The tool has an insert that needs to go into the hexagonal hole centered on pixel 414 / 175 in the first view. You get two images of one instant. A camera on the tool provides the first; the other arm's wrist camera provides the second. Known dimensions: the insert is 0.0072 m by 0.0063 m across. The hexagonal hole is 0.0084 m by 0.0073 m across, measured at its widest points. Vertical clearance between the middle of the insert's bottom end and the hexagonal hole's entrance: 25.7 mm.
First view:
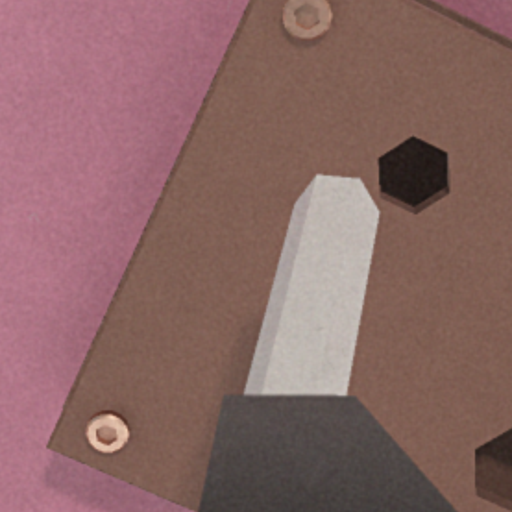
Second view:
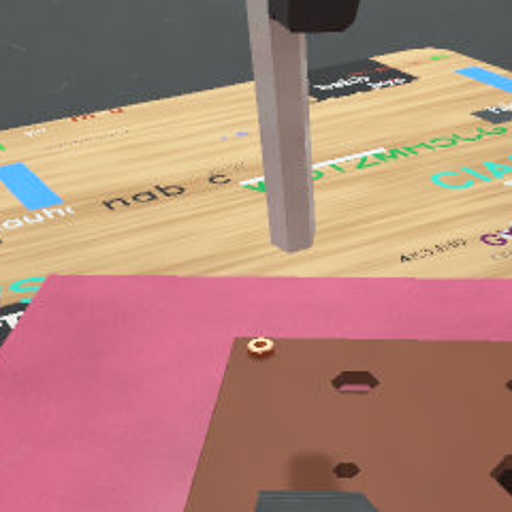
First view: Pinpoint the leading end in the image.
(336, 208)

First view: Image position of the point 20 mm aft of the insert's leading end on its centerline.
(302, 361)

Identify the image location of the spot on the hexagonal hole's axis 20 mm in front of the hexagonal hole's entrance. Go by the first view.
(429, 233)

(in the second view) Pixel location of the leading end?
(293, 237)

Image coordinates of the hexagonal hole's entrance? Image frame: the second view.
(354, 382)

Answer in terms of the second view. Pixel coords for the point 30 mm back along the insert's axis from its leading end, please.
(279, 60)

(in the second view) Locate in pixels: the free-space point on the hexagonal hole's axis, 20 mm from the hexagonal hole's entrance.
(354, 271)

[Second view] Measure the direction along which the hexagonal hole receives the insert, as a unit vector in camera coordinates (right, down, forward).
[0.04, 0.79, 0.61]

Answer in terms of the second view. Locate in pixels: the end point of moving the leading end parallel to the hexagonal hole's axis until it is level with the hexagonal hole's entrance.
(299, 381)

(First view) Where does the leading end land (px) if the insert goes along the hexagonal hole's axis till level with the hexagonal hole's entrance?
(333, 137)

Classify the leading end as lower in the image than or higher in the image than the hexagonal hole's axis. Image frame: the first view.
Higher

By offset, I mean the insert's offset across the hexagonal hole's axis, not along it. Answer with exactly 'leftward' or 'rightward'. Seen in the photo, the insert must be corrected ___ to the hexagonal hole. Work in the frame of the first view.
rightward

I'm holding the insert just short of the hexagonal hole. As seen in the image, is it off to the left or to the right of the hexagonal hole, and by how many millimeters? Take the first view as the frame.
To the left, 8.4 mm

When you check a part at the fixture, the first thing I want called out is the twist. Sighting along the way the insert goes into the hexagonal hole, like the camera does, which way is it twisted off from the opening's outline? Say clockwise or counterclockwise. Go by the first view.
counterclockwise

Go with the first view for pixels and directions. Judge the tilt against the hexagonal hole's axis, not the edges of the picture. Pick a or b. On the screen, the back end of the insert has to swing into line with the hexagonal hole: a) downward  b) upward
b

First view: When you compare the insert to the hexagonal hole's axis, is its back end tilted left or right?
Left

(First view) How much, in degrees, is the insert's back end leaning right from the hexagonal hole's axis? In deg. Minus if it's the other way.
-8
